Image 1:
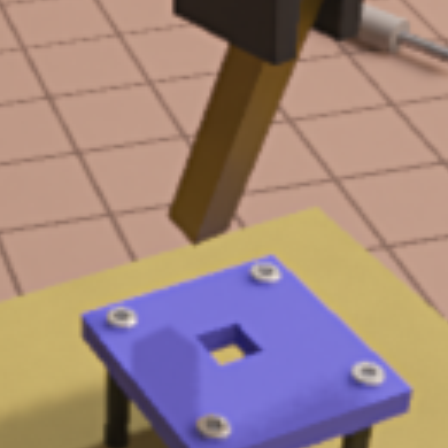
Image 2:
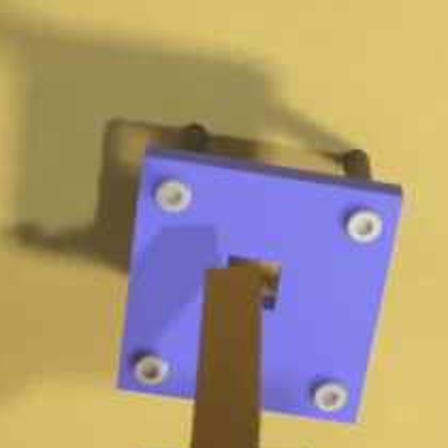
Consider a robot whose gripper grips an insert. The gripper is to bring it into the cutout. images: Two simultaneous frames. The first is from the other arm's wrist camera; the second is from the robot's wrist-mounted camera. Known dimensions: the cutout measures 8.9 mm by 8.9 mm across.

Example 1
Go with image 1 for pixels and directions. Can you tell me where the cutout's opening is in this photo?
(228, 343)
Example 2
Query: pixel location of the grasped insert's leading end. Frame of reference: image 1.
(197, 224)
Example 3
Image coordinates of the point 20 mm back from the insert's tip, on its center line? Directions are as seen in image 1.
(227, 143)
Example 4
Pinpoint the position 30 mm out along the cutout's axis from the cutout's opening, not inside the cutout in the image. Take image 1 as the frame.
(241, 208)
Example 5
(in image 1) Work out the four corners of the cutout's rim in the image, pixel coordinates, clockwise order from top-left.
(194, 336), (236, 322), (263, 351), (220, 365)
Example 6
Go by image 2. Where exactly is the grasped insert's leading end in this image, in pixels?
(234, 288)
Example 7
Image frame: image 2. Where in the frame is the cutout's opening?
(251, 283)
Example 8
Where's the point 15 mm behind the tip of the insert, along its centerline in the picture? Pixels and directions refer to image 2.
(230, 364)
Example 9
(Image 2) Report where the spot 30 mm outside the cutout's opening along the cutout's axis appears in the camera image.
(238, 378)
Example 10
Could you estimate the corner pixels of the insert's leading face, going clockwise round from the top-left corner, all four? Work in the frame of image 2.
(205, 267), (261, 266), (262, 308), (208, 309)
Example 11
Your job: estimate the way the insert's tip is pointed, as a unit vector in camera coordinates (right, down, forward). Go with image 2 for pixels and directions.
[-0.02, -0.58, 0.81]
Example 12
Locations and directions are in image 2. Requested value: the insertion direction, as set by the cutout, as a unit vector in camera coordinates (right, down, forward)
[0.02, -0.35, 0.94]
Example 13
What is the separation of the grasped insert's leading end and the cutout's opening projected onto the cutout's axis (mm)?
22
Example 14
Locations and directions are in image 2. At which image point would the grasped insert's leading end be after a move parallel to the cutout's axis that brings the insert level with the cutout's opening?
(244, 229)
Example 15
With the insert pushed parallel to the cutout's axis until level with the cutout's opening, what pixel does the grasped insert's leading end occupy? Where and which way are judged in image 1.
(190, 318)
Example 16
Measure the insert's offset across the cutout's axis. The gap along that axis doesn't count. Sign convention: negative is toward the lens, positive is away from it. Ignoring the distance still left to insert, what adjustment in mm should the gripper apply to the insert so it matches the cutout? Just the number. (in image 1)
-6
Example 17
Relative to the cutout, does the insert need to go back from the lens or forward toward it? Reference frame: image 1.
Forward toward the lens, 6 mm.
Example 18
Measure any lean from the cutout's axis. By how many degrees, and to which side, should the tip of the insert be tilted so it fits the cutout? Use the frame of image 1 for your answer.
12° to the right
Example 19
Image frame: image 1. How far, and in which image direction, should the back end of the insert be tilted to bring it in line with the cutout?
12° to the left
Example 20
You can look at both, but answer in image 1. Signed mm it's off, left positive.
7 mm
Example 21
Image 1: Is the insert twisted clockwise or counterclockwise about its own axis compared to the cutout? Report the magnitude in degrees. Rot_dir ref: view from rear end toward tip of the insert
9° counterclockwise
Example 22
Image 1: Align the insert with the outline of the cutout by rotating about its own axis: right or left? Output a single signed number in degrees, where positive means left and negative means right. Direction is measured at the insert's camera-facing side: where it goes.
9
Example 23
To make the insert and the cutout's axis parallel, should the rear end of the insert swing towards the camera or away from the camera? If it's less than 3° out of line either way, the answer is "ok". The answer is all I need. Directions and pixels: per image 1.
away
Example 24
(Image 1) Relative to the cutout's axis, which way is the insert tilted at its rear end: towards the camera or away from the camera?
towards
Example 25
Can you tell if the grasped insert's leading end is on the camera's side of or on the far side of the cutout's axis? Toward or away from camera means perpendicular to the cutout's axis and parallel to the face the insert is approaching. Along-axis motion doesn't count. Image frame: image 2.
camera's side
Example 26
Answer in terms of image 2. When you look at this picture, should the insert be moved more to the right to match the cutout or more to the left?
right
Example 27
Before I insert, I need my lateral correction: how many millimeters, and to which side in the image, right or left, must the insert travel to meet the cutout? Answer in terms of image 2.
2 mm, right
